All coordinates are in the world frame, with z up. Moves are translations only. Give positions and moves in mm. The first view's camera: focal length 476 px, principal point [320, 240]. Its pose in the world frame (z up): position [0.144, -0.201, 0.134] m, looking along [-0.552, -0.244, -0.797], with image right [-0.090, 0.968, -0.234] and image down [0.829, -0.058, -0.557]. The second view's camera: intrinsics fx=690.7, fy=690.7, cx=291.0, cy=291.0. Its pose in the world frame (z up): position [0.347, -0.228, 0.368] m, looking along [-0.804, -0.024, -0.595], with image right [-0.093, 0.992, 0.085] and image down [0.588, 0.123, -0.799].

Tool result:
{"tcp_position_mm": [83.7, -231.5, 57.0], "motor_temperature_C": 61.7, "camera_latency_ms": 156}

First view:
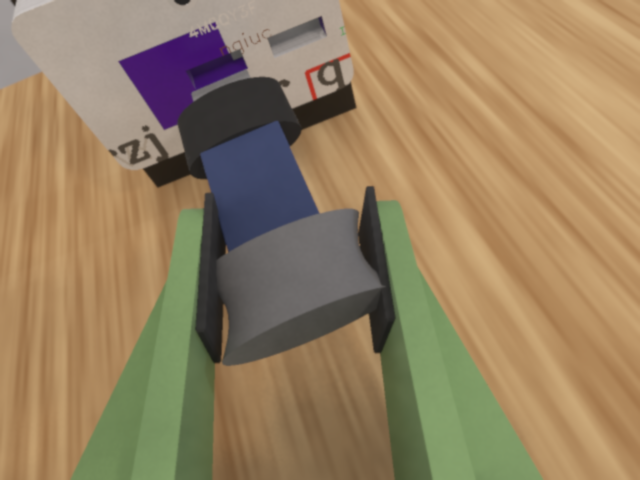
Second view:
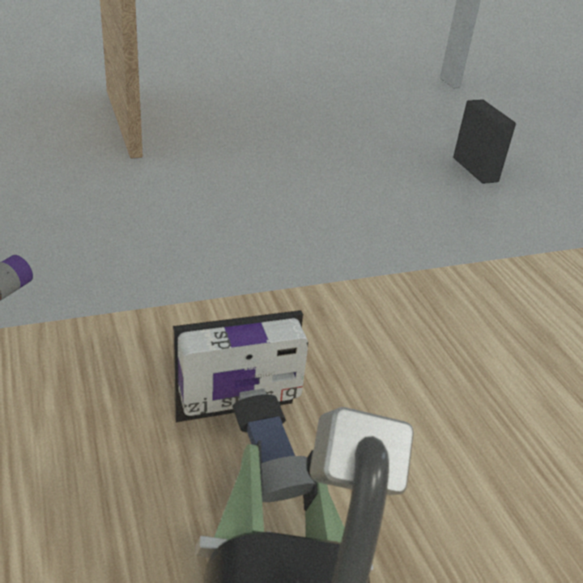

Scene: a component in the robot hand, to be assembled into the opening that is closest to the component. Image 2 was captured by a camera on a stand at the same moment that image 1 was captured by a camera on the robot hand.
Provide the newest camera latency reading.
156 ms
